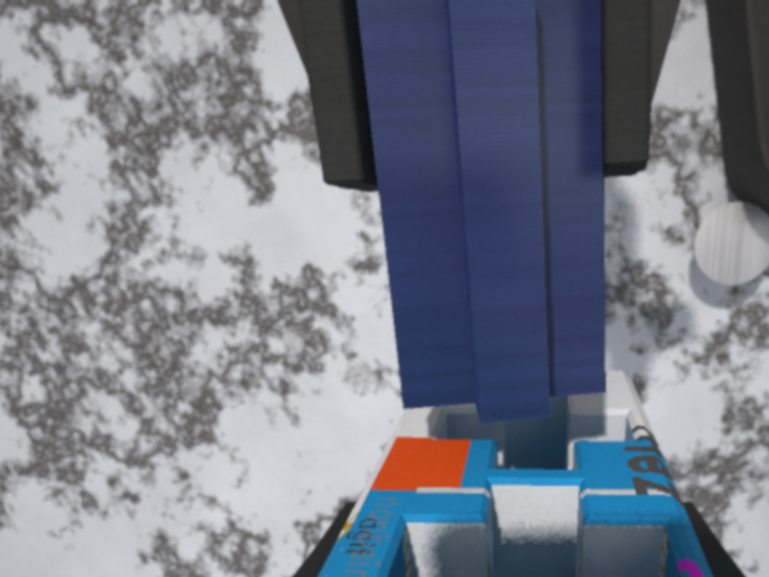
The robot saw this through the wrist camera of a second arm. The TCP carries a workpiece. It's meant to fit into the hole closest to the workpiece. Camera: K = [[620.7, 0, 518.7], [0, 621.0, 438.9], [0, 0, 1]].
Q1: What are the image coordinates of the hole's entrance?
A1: (535, 423)
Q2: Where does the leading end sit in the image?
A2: (502, 393)
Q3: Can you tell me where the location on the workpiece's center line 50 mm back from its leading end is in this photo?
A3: (484, 83)
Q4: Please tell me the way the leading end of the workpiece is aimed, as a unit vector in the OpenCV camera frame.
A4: [0.05, 0.95, 0.31]
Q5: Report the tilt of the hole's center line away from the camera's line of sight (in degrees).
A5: 67 degrees
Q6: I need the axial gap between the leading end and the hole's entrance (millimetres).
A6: 11.0 mm
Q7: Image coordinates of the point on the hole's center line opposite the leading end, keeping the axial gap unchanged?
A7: (536, 372)
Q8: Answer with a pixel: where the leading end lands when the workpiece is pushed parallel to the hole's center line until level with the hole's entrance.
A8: (503, 447)
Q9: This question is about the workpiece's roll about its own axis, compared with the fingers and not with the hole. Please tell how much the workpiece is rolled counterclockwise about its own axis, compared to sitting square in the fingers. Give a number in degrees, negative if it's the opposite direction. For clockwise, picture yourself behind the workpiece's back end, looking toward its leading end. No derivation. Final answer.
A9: 13
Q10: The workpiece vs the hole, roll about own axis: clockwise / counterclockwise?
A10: counterclockwise
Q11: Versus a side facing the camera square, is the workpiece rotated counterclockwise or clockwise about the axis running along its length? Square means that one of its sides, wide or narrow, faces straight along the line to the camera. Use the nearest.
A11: counterclockwise
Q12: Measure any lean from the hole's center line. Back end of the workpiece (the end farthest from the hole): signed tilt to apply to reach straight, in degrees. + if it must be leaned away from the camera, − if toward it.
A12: -6°
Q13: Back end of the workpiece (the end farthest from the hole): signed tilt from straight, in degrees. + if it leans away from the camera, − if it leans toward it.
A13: 6°
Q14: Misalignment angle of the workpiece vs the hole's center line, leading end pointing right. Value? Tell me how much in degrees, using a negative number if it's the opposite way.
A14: 3
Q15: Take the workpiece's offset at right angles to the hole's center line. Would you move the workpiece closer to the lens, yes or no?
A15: No
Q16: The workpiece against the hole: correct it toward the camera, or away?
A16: away
